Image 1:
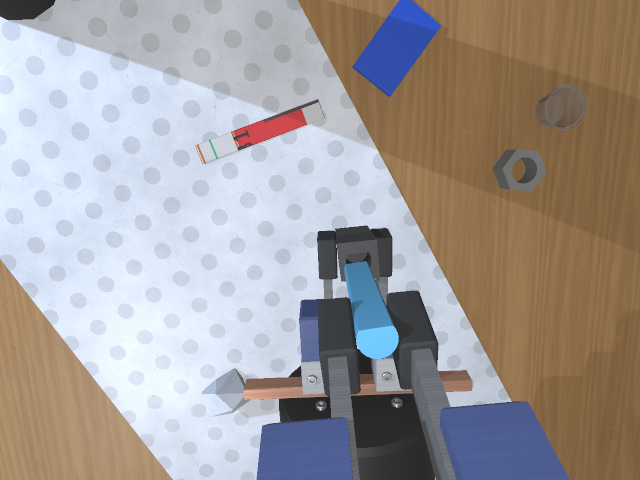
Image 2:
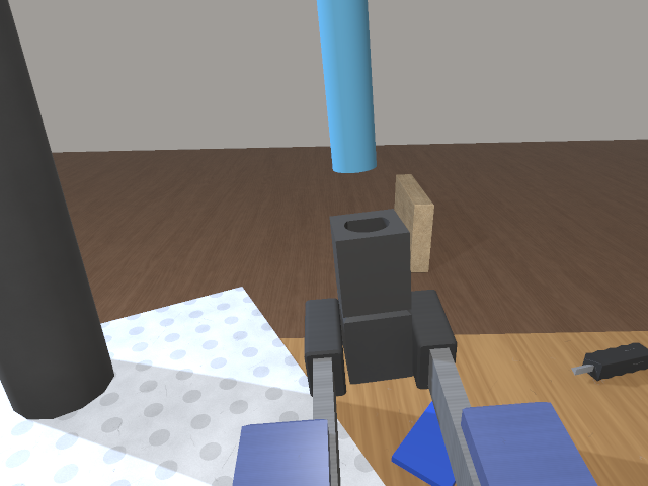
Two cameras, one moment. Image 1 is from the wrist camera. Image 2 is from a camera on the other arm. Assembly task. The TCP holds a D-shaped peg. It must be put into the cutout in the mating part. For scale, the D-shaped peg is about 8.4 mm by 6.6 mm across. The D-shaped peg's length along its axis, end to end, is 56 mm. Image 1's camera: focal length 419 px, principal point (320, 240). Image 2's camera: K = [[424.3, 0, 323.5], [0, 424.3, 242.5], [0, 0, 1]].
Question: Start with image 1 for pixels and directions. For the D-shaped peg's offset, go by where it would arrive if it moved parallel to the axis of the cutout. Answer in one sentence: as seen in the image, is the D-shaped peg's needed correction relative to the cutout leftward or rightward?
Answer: Its needed correction is rightward.

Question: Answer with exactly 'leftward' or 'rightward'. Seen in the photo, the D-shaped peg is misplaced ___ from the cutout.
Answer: leftward

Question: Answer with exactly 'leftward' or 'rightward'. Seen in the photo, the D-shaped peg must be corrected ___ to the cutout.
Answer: rightward
